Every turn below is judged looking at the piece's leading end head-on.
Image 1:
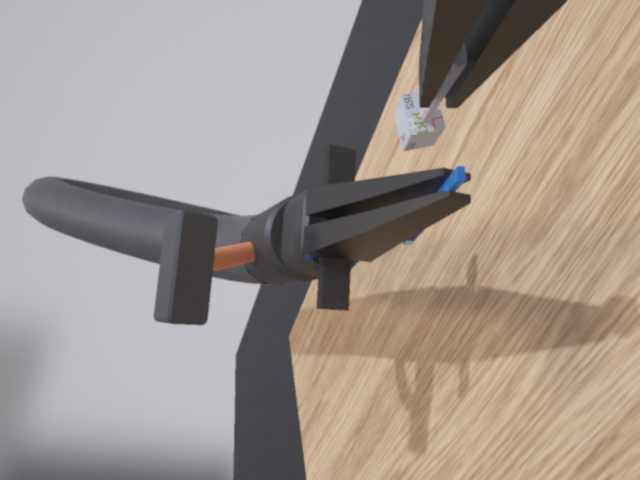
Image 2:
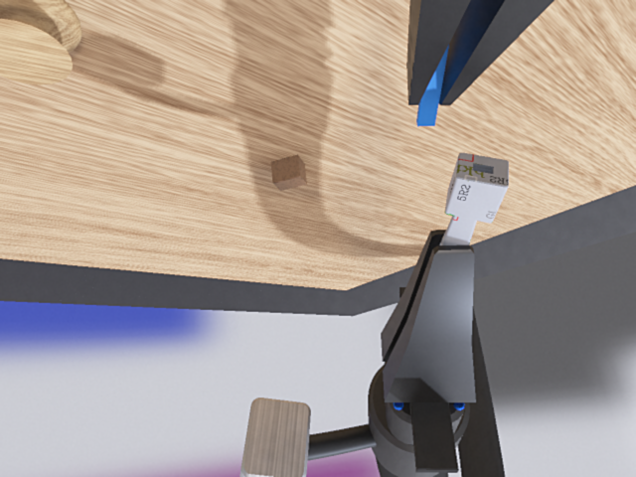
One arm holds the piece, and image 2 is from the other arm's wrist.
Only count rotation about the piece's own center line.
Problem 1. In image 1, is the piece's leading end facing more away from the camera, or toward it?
away

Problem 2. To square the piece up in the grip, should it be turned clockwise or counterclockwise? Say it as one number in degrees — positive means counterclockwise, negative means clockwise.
14

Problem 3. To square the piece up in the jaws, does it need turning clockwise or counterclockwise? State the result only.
counterclockwise
